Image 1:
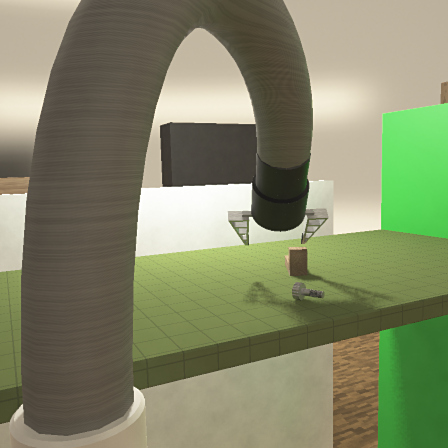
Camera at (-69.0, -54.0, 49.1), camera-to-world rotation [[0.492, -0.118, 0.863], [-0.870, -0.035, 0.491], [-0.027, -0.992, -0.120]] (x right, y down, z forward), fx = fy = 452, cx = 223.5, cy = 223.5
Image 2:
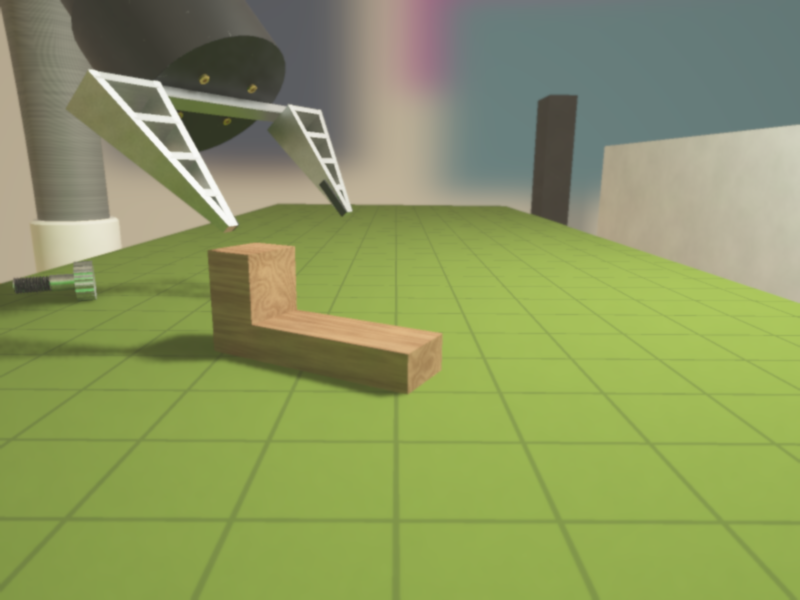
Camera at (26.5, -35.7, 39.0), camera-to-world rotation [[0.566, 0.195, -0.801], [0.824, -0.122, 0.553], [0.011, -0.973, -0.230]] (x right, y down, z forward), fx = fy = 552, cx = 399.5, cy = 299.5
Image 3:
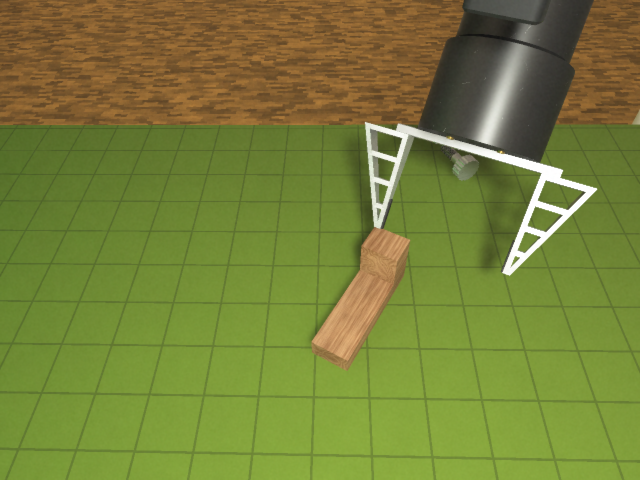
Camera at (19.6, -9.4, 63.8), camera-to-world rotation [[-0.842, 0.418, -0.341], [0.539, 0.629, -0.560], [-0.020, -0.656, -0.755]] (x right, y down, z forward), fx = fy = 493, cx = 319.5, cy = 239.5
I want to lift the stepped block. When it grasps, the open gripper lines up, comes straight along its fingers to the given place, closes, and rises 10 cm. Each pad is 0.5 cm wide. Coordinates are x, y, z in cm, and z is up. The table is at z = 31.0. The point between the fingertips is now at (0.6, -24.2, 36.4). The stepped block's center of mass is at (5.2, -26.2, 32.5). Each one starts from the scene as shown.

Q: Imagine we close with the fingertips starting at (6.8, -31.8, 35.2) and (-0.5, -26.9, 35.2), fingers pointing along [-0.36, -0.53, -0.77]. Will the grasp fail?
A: Yes.

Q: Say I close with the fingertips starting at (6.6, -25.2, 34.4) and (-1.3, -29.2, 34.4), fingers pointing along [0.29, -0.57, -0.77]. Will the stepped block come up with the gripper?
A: Yes

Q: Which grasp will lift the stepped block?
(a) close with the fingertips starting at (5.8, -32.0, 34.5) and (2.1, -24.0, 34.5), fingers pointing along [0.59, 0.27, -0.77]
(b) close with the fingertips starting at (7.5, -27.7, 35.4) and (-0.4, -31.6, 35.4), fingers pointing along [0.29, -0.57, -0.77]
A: (a)

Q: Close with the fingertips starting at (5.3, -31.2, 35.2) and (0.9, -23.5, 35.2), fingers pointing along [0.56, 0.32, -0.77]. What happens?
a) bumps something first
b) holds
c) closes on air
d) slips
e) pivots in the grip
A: b

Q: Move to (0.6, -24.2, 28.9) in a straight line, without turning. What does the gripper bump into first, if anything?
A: The stepped block

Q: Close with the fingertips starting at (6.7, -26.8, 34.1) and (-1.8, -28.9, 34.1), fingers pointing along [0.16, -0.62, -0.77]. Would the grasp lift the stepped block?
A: Yes.

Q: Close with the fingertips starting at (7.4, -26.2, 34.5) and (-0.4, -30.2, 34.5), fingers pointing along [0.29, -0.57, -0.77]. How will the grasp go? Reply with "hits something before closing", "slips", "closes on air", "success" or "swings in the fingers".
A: success

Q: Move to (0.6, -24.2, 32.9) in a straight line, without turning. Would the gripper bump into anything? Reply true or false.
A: true

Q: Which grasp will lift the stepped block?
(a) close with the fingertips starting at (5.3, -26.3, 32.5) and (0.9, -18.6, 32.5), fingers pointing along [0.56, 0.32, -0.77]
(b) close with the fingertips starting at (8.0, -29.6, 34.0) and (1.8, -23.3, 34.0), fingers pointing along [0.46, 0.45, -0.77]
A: (b)

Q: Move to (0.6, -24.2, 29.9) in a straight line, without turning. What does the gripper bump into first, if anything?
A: The stepped block
